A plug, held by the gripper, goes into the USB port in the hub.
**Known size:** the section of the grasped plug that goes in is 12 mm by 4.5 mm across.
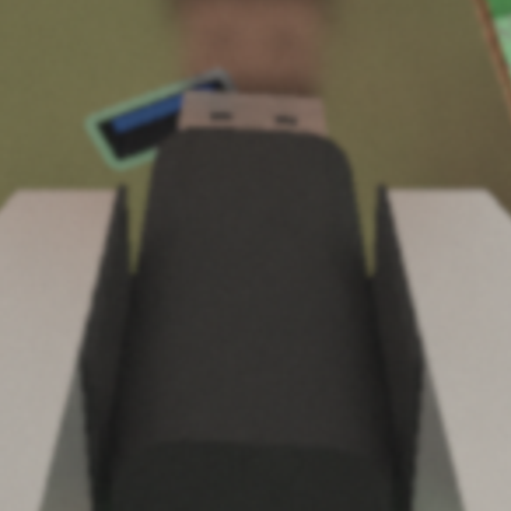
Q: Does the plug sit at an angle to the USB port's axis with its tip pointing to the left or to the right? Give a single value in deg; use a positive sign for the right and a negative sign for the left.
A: 1
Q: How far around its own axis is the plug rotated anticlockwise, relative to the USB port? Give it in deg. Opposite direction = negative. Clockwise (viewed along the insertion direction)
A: -27
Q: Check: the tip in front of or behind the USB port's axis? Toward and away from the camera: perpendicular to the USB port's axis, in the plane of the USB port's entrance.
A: in front
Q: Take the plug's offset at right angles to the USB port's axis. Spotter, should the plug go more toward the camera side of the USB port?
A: No
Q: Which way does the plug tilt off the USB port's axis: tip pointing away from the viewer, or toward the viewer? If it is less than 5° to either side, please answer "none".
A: away
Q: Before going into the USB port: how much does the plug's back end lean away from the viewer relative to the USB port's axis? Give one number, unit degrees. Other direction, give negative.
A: -11
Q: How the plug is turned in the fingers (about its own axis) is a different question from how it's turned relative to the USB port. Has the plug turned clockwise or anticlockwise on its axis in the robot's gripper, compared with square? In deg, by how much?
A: clockwise, 4°
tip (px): (251, 117)
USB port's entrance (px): (167, 120)
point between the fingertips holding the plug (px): (251, 279)
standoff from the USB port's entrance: 1.3 mm
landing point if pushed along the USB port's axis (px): (251, 109)
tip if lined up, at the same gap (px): (166, 129)
